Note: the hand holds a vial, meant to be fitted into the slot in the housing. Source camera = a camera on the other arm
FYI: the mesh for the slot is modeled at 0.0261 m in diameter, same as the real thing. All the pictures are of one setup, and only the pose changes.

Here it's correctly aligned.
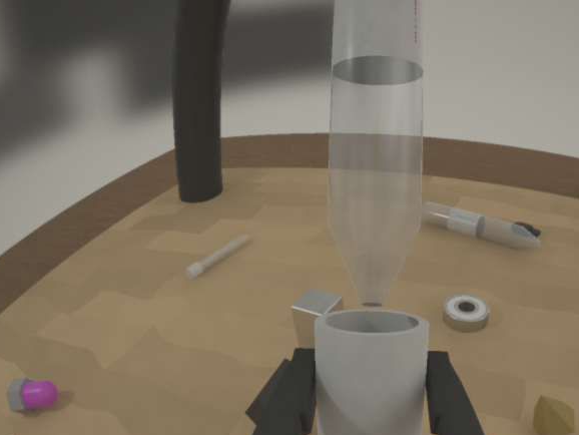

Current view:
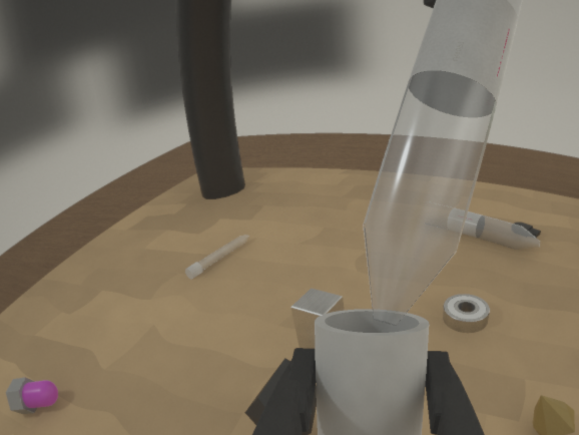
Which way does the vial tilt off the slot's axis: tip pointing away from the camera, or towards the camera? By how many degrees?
10° towards

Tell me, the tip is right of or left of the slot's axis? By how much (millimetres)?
3.4 mm right

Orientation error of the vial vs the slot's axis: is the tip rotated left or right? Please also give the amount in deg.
15° left
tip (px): (384, 322)
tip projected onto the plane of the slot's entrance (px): (384, 329)

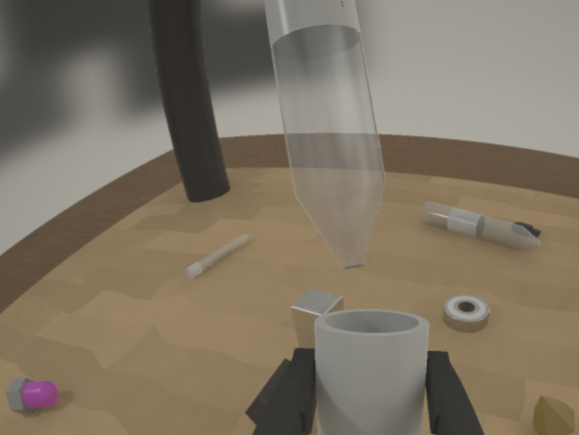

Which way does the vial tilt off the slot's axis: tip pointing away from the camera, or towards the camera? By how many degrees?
1° away

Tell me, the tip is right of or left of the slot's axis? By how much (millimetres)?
5.3 mm left

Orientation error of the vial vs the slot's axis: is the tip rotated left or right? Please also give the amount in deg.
10° right
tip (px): (353, 266)
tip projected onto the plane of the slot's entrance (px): (352, 318)

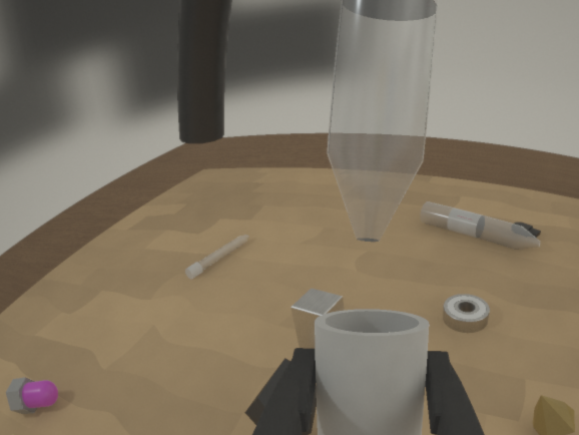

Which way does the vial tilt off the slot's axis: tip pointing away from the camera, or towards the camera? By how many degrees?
6° away

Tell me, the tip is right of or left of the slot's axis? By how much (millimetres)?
1.5 mm left

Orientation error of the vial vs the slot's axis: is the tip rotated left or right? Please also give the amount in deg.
4° left
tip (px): (367, 239)
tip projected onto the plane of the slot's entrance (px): (366, 321)

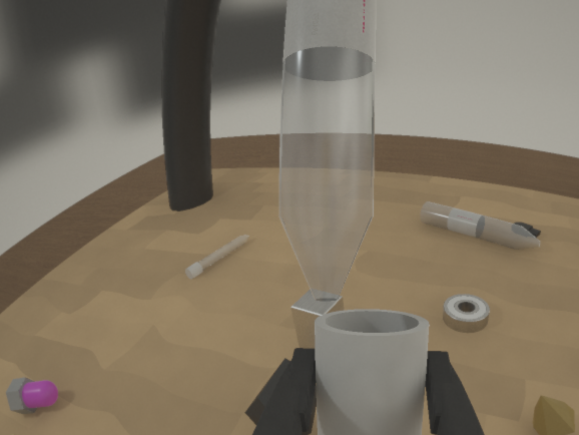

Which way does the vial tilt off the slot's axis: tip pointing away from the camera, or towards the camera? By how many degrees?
3° towards

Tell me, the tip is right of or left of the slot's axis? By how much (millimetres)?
12.4 mm left

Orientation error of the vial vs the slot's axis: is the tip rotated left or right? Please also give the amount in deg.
0°
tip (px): (326, 299)
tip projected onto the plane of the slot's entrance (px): (326, 323)

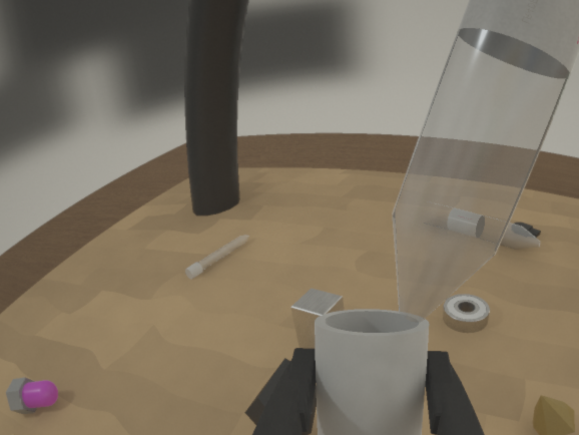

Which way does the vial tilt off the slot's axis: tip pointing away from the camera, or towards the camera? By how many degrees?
14° away

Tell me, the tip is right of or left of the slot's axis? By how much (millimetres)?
10.0 mm right

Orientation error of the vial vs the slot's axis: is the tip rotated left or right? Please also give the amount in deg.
17° left
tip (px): (410, 315)
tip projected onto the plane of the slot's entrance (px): (410, 336)

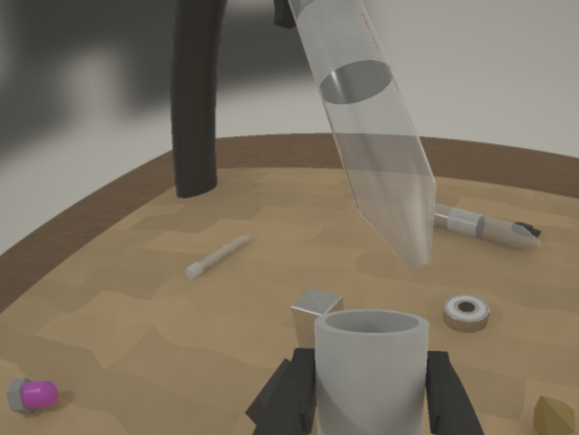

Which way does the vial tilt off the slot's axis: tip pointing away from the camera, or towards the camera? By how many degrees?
15° towards

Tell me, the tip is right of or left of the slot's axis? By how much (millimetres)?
12.8 mm right

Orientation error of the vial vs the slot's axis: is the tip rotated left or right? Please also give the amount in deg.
19° right
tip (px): (419, 267)
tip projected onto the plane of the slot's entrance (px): (417, 316)

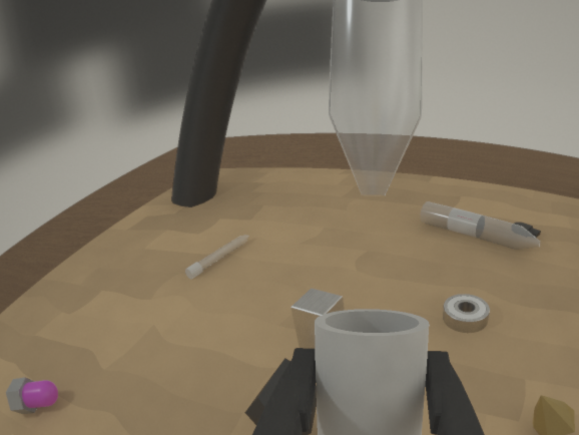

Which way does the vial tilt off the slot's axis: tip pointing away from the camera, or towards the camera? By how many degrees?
0°

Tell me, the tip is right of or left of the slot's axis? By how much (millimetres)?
0.4 mm left

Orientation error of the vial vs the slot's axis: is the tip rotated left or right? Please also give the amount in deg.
0°
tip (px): (373, 195)
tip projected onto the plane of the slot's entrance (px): (370, 321)
